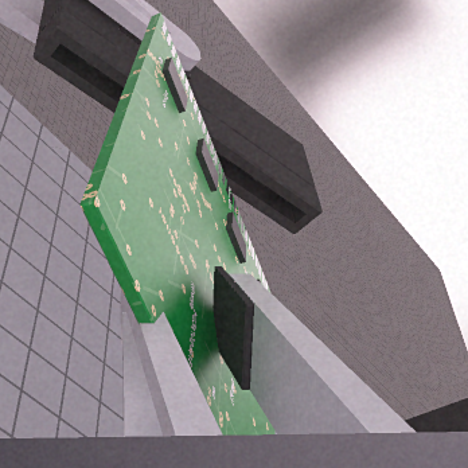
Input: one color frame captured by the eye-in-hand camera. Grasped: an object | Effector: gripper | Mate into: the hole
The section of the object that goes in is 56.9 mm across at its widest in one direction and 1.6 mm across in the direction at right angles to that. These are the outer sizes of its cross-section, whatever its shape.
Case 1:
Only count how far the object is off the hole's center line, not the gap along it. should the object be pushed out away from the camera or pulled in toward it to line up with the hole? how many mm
pulled in toward the camera, 1.3 mm

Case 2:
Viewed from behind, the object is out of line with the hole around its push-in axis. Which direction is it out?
Clockwise

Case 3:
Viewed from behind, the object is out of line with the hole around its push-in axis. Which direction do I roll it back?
Counterclockwise

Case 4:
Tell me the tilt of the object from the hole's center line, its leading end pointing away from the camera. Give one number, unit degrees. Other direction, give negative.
9

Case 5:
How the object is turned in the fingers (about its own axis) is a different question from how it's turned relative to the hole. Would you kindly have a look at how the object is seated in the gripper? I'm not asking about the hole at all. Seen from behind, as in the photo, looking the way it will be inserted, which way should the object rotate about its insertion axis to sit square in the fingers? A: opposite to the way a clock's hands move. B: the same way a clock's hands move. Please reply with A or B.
B

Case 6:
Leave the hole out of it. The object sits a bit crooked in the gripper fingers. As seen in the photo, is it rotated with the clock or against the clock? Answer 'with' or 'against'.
against

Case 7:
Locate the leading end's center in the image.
(216, 166)

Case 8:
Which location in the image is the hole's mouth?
(186, 140)

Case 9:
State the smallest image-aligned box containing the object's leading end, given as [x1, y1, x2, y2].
[153, 17, 270, 292]

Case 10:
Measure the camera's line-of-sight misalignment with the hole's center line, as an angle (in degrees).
33 degrees

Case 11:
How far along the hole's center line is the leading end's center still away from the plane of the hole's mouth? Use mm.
7.5 mm

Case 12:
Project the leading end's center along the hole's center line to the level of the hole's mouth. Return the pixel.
(213, 142)

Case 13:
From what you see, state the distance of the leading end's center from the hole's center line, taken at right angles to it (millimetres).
4.8 mm
